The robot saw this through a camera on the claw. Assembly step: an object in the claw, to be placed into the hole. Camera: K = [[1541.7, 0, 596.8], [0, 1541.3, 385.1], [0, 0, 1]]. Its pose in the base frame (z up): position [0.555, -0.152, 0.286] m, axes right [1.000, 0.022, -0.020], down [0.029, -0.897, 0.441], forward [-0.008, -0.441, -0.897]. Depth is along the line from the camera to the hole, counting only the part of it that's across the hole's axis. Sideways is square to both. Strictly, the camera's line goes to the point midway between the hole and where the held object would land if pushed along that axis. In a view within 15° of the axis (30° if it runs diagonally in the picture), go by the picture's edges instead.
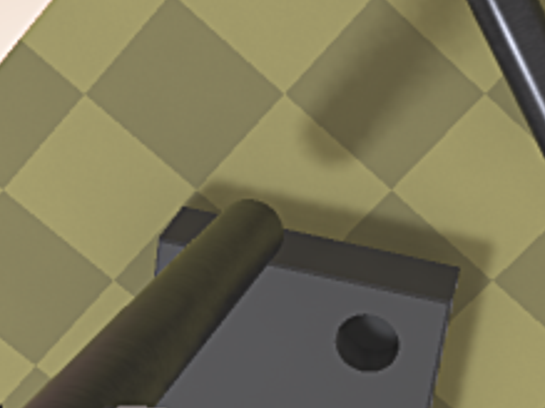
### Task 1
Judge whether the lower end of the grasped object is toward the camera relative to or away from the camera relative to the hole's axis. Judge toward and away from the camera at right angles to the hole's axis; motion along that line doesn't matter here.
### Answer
toward
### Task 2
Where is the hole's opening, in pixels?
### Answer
[367, 343]
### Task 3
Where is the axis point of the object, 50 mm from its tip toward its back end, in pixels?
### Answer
[175, 315]
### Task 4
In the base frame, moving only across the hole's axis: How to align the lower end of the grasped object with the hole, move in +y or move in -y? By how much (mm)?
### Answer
-y, 25.8 mm
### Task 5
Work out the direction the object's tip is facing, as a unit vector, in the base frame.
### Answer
[-0.01, -0.11, -0.99]
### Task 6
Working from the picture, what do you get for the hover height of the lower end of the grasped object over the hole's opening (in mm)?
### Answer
9.6 mm
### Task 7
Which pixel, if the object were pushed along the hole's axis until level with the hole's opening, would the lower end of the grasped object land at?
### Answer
[262, 213]
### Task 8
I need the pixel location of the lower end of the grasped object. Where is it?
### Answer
[250, 231]
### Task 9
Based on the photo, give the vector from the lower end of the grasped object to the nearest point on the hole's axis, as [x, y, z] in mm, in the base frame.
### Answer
[18.3, -25.8, 0.0]
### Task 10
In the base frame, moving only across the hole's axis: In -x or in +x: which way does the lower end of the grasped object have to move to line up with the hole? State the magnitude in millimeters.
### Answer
+x, 18.3 mm
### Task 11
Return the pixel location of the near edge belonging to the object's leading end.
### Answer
[264, 202]
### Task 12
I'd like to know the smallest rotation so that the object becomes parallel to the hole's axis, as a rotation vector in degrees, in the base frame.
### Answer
[6, 0, 0]
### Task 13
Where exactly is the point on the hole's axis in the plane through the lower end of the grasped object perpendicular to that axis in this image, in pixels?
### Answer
[359, 365]
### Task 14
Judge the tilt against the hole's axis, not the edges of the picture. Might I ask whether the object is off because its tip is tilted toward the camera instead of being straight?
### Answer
No
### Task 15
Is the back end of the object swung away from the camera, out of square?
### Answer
No
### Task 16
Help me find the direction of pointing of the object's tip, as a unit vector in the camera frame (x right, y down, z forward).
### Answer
[0.01, -0.34, 0.94]
